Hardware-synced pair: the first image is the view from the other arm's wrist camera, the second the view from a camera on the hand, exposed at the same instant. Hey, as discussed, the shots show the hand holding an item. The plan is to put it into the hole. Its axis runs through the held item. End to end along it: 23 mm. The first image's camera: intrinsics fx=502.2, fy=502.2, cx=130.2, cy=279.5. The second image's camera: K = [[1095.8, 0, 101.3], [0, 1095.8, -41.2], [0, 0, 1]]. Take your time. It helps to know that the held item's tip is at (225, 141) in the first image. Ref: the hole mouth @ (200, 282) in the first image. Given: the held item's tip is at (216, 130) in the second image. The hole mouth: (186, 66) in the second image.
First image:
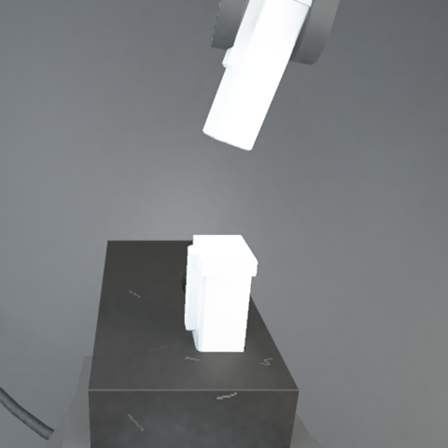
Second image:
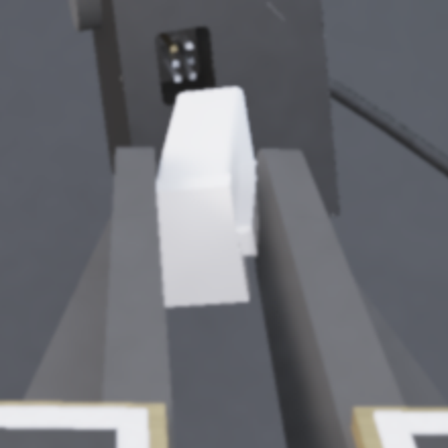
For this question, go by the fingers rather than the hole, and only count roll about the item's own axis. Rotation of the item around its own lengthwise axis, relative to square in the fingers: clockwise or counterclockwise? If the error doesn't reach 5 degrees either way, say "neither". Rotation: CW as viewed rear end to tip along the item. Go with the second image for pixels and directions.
counterclockwise
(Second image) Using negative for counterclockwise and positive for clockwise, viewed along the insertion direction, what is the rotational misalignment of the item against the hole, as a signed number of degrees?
-3°
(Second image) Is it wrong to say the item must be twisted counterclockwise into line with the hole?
Yes
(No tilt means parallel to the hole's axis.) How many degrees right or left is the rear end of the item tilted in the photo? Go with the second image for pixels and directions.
18° left.
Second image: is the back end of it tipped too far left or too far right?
left
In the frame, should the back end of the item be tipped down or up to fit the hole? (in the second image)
up
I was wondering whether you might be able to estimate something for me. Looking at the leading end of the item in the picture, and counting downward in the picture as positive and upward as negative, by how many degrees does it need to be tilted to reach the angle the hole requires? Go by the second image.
+4°
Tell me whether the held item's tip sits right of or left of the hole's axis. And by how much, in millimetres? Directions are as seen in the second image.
2.7 mm left
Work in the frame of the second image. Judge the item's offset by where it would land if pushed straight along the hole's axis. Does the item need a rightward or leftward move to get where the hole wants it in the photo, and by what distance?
Rightward, 2.7 mm
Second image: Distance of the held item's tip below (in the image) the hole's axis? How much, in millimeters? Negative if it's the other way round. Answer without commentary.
-1.0
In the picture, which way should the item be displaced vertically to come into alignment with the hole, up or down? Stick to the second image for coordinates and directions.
Down
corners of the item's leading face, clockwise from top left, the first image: (201, 131), (236, 144), (251, 151), (212, 138)
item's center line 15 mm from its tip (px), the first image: (263, 45)
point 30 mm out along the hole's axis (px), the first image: (210, 112)
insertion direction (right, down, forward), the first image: [0.00, 0.92, 0.40]
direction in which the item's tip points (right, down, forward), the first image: [-0.32, 0.88, 0.34]
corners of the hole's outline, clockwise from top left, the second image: (153, 34), (209, 24), (217, 97), (162, 106)
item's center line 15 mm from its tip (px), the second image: (204, 201)
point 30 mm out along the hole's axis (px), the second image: (253, 154)
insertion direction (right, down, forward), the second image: [-0.15, -0.19, 0.97]
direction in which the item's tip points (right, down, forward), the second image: [0.17, -0.27, 0.95]
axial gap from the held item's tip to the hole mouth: 25.6 mm
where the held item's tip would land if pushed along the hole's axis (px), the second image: (165, 59)
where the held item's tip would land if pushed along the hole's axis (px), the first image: (214, 285)
